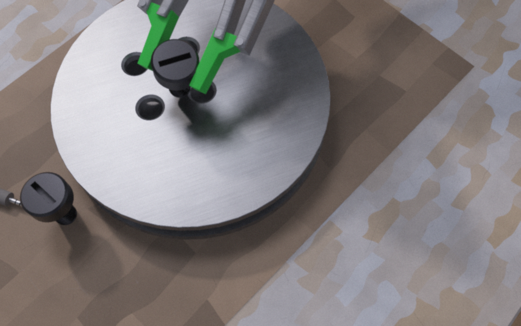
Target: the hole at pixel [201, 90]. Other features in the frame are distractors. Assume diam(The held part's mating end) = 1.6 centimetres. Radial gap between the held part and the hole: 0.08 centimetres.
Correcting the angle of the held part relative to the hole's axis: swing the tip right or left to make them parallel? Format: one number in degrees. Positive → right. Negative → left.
2
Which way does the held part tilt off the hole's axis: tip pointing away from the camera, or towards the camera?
away
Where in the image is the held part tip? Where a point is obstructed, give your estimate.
(179, 87)
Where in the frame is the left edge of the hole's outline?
(190, 93)
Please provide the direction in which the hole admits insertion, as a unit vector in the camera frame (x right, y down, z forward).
[0.00, 0.40, 0.92]
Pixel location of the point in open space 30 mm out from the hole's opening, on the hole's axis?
(197, 67)
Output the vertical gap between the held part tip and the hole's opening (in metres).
0.0072 m
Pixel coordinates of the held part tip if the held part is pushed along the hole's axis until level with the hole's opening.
(181, 93)
